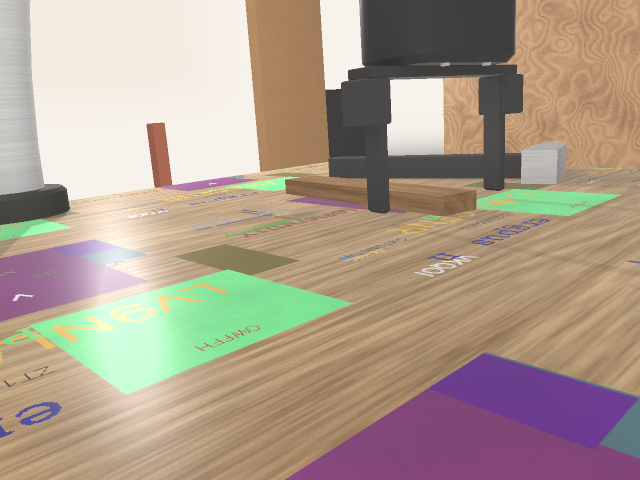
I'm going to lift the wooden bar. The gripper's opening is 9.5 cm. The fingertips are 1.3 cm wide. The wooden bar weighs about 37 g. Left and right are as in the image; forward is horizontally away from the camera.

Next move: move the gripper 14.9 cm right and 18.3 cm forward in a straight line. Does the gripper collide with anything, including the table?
Yes.
